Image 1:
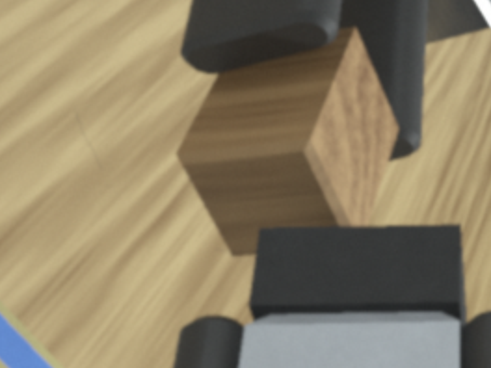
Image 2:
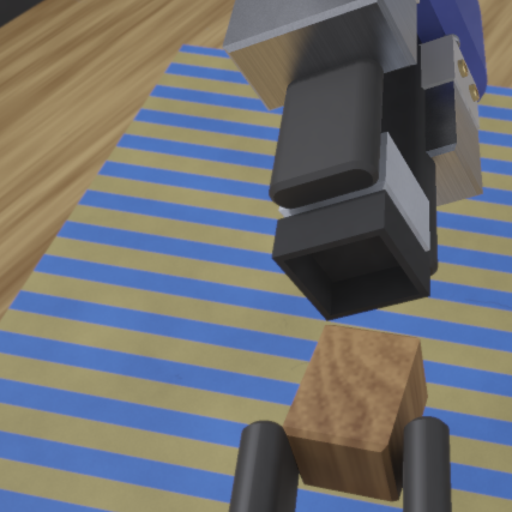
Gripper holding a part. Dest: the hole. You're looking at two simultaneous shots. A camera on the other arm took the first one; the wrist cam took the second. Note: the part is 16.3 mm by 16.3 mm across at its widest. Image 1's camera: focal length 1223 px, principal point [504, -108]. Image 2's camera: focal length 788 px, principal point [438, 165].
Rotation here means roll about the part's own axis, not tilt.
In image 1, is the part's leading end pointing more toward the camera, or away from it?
toward
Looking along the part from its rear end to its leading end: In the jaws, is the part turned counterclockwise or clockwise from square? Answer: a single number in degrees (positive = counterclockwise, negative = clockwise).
3
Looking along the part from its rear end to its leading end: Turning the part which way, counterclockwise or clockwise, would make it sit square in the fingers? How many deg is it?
clockwise, 3 deg
